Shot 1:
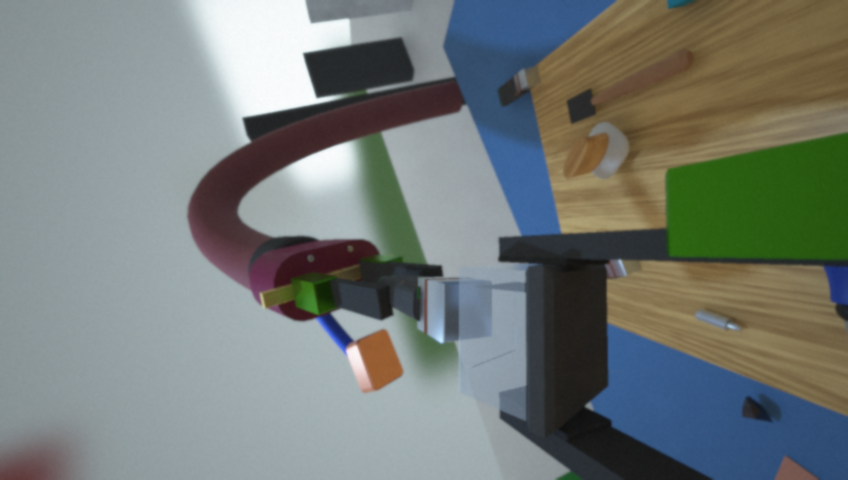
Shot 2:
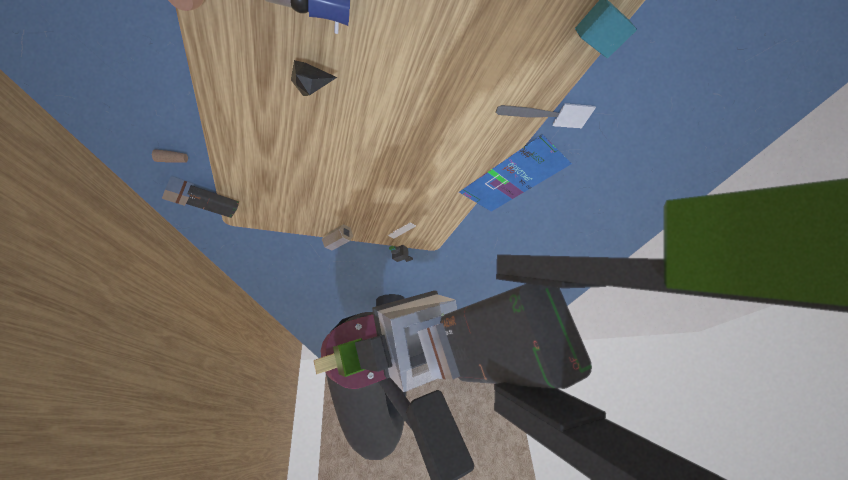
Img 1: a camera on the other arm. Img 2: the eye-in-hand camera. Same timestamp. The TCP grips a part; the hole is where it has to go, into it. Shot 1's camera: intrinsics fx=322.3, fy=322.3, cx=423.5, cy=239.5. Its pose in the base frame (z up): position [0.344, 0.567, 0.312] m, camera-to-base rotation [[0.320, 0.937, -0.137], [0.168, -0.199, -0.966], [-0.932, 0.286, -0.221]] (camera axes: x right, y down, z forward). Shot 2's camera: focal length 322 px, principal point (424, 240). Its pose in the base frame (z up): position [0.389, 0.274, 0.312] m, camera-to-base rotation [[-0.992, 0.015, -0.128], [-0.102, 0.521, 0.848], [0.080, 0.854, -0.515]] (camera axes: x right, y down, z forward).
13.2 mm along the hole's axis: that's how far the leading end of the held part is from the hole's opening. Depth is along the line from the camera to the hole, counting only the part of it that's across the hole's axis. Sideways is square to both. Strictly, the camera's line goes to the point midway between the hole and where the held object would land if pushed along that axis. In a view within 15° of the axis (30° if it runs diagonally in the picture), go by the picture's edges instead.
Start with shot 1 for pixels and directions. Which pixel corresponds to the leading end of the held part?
(469, 311)
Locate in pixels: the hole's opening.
(494, 320)
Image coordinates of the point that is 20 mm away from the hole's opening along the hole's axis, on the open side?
(452, 312)
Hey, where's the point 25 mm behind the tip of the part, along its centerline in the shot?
(440, 301)
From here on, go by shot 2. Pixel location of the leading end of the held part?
(443, 347)
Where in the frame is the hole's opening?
(431, 344)
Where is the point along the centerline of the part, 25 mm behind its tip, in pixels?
(465, 343)
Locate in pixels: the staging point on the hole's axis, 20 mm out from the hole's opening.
(448, 355)
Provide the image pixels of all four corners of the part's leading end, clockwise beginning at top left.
(418, 332), (454, 320), (468, 361), (431, 376)
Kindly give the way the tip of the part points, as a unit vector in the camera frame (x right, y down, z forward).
[-0.34, 0.35, 0.87]
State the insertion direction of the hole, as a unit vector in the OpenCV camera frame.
[-0.42, 0.02, 0.91]
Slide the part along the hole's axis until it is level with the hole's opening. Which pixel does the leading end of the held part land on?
(432, 340)
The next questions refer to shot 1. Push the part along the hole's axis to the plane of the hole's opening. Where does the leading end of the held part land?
(497, 316)
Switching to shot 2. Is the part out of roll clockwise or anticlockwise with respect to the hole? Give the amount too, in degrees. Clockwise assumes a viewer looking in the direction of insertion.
0°
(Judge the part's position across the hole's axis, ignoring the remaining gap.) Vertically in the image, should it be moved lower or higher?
Lower
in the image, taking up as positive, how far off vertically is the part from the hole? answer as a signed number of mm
+2 mm
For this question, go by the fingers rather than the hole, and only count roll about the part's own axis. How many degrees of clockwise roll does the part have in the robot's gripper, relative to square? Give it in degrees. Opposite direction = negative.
-14
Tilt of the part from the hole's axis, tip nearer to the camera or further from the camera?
further
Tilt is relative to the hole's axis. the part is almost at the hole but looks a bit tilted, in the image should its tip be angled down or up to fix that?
its tip should be angled up.
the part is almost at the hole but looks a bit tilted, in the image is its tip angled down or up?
its tip is angled down.
